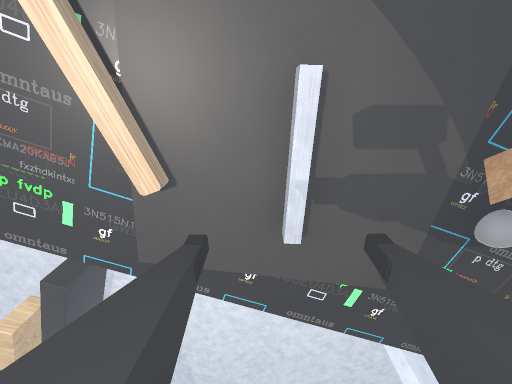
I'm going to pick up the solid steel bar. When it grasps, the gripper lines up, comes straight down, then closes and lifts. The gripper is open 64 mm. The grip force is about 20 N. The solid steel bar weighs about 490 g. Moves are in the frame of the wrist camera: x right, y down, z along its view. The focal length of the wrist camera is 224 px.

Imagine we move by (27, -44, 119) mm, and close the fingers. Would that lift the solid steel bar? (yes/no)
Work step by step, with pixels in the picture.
Open fingertips: (264, 167) and (332, 166)
Their height above the table: 16 mm
Way in: clear.
The fingers overlap it by 5 mm from their tips.
Width at the pads: 18 mm
Once gripped, the pads press on it head-on.
Weight: about 490 g
Center of mass: (298, 165), 0 mm horizontally from the middle of where it's gripped
The pads can hold that.
Answer: yes

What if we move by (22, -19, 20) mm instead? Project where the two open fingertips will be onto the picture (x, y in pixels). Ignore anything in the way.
(261, 195) and (389, 194)

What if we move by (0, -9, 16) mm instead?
(215, 217) and (348, 216)

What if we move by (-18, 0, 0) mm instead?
(164, 242) and (319, 241)

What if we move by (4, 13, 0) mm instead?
(217, 274) and (373, 274)
